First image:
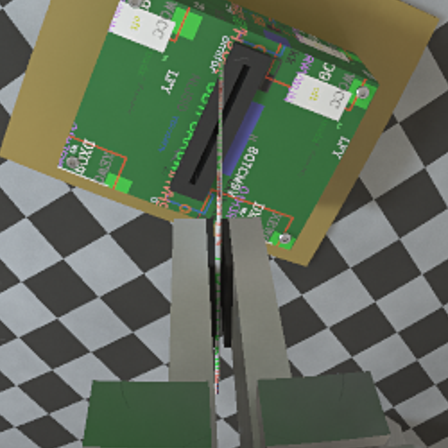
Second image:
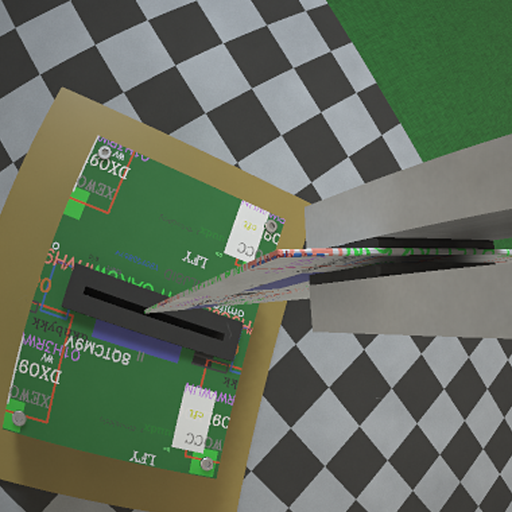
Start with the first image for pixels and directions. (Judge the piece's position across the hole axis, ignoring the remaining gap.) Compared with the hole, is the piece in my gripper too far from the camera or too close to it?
It's too close to the camera.
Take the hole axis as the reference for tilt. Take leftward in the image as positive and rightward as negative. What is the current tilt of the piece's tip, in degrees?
-2°
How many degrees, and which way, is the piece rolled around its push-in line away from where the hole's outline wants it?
23° counterclockwise.
